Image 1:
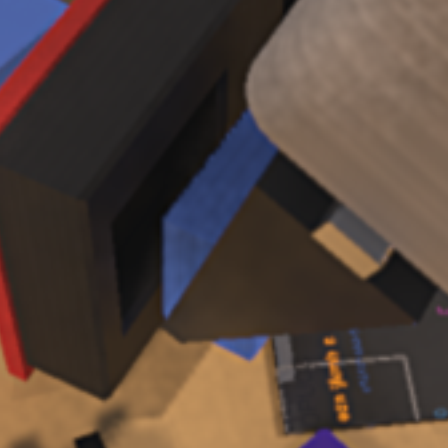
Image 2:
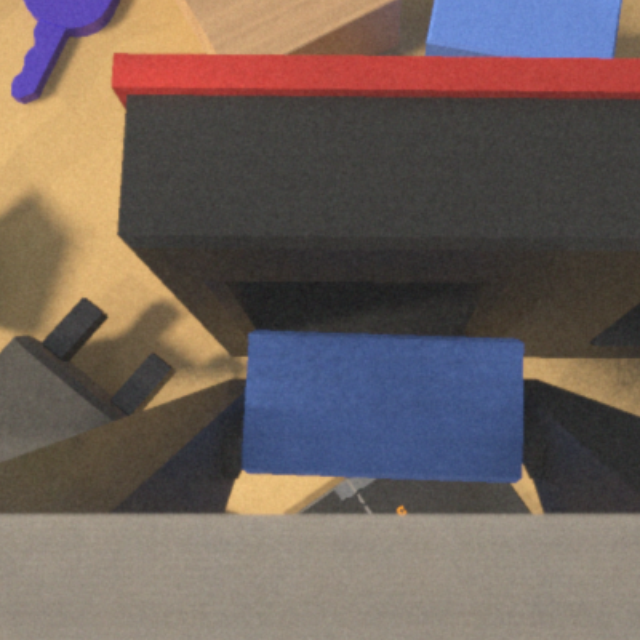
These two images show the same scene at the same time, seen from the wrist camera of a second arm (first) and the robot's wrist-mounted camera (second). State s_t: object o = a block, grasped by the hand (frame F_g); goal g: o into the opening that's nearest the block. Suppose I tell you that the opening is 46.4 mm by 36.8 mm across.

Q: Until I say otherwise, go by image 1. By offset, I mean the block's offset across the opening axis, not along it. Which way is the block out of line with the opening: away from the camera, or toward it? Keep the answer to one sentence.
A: It is out of line away from the camera.
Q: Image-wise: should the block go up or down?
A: Down
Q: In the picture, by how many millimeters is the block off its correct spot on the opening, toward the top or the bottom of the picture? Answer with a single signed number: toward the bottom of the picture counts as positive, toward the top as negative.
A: -5 mm
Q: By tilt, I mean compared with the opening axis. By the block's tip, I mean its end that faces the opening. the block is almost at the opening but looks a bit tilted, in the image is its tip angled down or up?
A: its tip is angled up.
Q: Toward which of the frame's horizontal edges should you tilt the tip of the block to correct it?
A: Toward the bottom edge
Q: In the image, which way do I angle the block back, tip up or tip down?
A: Tip down
